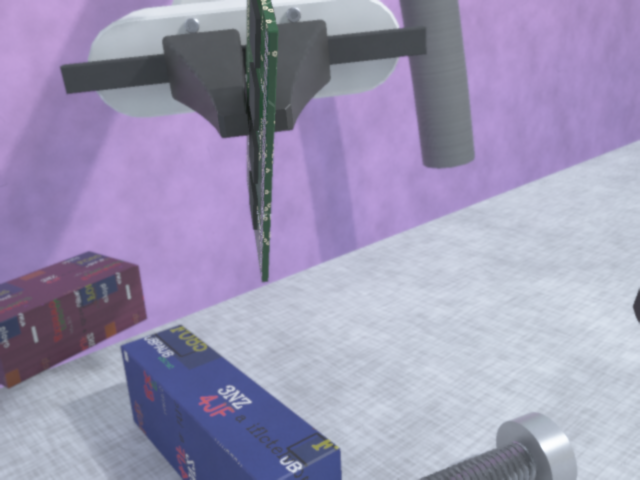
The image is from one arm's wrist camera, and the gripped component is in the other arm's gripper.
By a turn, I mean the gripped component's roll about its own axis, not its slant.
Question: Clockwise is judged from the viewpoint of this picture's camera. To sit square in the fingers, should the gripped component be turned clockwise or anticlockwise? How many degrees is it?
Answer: anticlockwise, 7°
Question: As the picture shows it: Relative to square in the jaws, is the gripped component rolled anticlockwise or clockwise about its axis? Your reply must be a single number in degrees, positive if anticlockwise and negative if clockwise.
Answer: -7
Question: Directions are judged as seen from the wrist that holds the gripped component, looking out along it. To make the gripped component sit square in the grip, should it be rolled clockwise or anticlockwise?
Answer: clockwise
